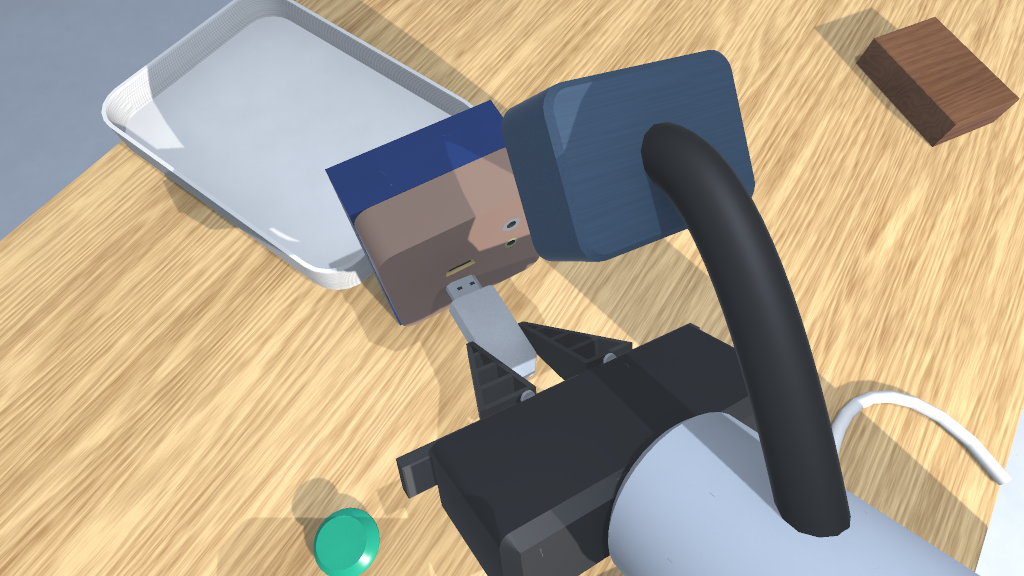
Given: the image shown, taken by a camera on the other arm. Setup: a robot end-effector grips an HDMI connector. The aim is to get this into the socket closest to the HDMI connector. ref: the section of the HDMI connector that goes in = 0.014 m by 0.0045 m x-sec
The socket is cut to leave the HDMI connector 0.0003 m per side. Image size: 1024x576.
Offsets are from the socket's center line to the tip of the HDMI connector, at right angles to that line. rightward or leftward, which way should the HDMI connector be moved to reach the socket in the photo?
rightward
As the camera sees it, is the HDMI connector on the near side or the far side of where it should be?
the near side
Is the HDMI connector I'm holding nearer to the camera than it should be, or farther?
It's nearer than it should be.
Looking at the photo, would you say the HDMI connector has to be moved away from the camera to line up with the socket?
Yes
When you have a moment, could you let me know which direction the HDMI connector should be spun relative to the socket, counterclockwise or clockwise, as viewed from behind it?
Counterclockwise
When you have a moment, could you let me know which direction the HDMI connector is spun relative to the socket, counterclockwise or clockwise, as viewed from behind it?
Clockwise
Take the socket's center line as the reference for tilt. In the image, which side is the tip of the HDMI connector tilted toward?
Left
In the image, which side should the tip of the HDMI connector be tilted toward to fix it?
Right
